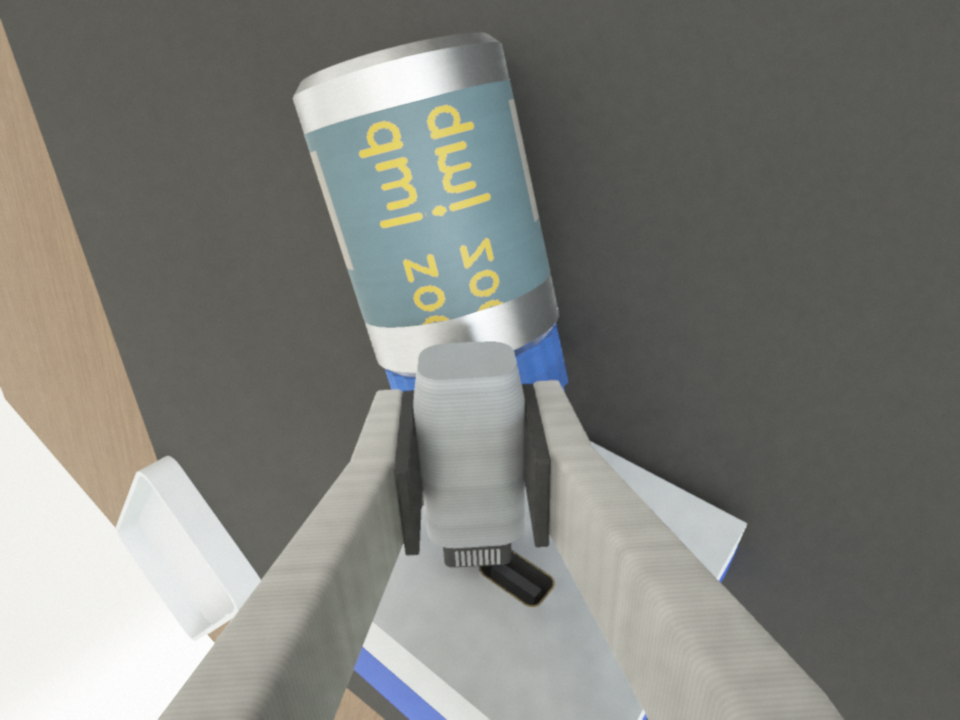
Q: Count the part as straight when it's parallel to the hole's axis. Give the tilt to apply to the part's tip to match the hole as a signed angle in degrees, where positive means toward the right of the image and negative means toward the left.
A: -7°
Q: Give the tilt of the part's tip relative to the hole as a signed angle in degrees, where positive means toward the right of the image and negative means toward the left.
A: +7°
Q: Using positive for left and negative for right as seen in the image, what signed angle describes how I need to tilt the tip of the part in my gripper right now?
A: 7°
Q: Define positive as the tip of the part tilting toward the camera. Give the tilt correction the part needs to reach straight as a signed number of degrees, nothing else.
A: -4
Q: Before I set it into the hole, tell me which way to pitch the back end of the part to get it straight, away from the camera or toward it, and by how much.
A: Toward the camera by 4°
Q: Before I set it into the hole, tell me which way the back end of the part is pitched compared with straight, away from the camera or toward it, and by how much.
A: Away from the camera by 4°
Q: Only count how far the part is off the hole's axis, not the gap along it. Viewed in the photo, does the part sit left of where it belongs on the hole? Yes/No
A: Yes
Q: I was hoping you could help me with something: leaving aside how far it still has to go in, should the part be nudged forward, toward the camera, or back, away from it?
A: forward
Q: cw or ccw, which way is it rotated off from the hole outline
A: ccw
